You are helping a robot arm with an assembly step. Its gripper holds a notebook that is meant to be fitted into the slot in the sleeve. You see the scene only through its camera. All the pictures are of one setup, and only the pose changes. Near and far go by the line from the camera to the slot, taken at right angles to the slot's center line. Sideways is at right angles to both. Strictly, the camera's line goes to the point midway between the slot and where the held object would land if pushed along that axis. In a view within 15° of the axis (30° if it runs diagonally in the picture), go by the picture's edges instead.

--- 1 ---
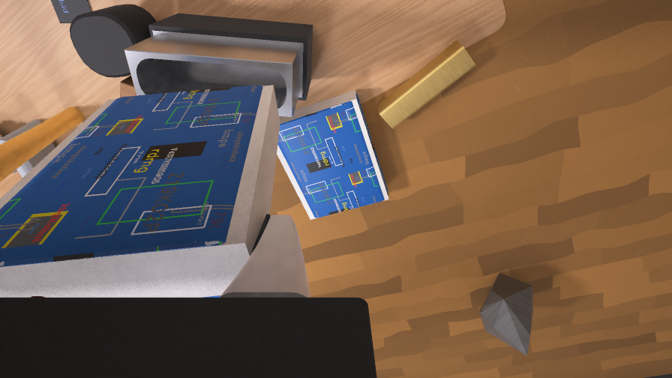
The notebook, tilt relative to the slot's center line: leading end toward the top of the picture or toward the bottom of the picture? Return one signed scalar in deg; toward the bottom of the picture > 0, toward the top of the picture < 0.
-3
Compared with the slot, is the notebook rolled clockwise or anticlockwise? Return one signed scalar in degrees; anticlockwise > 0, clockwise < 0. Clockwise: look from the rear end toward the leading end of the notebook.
8
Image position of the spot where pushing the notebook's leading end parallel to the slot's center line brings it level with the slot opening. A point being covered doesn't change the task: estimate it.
[214, 92]

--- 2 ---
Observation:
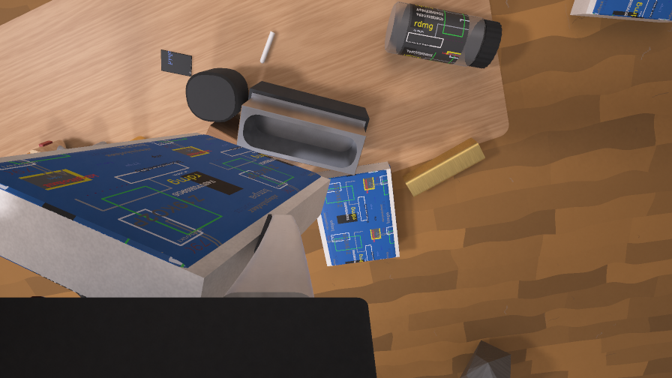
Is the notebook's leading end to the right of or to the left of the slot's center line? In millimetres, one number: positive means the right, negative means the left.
-15.8
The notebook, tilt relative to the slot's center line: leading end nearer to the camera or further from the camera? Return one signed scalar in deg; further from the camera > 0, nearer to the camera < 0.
2
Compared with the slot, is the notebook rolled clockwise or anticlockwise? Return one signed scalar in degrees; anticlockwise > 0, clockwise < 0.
-1
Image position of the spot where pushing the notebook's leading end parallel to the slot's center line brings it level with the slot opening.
[276, 138]

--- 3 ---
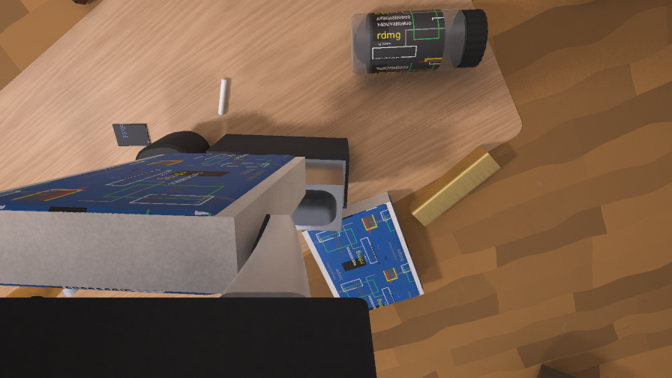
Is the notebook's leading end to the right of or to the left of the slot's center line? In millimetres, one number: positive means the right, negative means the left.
-25.4
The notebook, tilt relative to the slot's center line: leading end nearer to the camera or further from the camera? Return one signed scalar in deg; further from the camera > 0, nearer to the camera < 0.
7
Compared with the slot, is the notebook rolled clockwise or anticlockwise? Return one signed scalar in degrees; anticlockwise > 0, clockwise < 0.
2
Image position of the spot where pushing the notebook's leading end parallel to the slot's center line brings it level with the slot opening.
[237, 167]

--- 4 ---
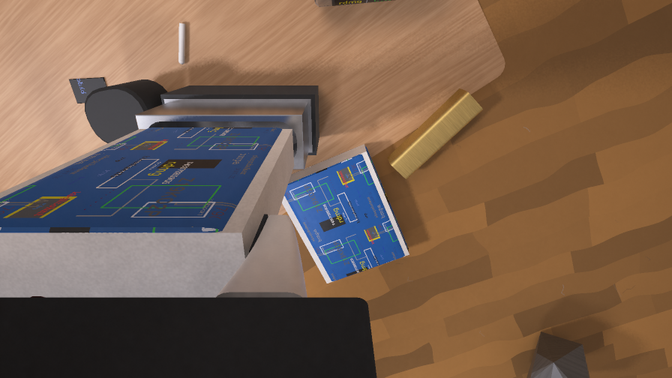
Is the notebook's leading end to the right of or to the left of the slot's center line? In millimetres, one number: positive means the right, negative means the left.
0.0
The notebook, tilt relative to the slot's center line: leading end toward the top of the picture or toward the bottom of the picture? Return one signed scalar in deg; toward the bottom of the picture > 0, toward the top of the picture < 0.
0
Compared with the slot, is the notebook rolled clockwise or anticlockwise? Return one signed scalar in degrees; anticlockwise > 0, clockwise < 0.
0
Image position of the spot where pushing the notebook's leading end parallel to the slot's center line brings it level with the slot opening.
[222, 143]

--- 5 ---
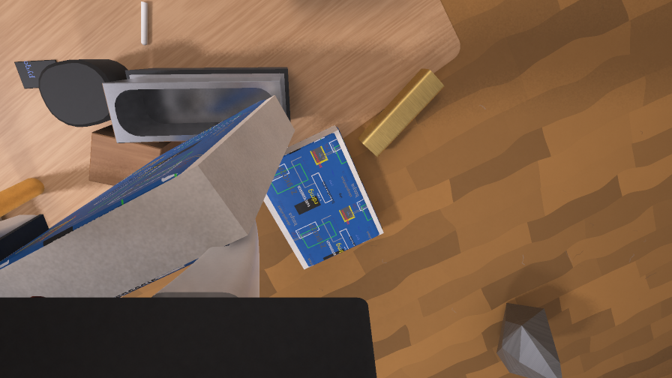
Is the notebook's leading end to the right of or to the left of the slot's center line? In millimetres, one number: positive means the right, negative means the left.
10.8
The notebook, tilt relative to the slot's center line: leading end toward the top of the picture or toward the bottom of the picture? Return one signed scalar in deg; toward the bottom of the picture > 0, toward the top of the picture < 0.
-3
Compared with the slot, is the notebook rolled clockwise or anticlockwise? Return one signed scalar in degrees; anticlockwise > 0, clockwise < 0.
27
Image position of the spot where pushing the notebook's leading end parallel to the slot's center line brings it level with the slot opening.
[223, 142]

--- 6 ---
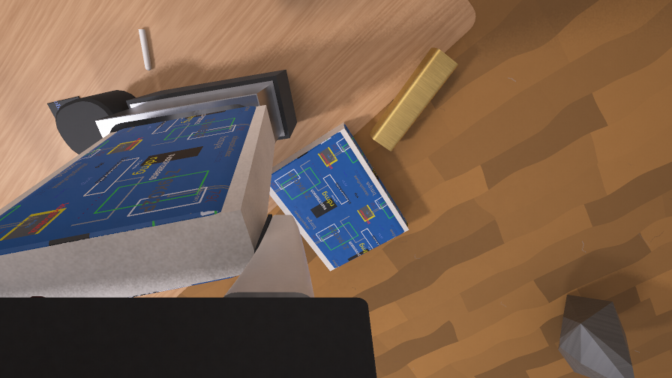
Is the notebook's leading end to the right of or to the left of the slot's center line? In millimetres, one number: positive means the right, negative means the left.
8.7
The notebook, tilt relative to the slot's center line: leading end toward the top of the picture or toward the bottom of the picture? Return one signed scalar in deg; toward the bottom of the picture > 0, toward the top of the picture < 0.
-4
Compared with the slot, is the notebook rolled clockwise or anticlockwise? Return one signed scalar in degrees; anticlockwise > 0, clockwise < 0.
0
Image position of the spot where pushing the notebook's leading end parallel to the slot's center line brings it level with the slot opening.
[200, 133]

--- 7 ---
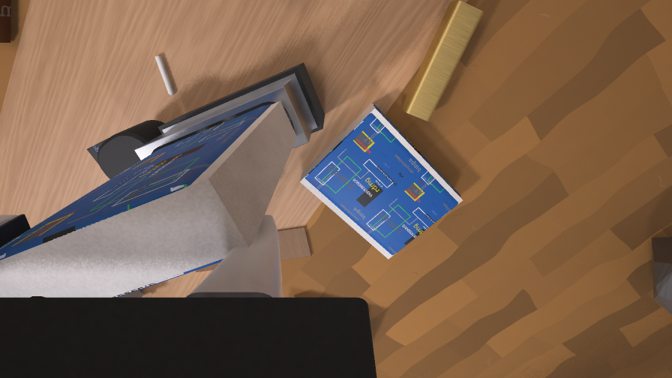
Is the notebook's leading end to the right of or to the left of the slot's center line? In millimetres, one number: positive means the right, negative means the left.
0.4
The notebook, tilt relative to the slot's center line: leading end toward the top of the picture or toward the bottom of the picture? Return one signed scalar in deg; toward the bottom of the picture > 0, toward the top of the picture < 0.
0
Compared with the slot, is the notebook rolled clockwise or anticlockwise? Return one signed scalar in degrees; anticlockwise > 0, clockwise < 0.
0
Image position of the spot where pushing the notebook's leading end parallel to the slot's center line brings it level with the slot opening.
[221, 146]

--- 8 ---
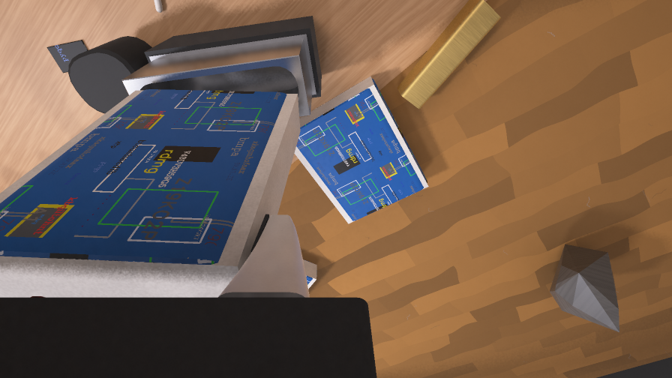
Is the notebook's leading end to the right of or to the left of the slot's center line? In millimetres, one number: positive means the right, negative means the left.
1.4
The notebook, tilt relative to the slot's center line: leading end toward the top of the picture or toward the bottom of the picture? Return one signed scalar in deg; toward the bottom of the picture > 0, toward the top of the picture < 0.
-3
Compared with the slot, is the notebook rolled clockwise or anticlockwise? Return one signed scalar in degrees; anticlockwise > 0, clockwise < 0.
-7
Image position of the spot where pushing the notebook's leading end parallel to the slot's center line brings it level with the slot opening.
[223, 105]
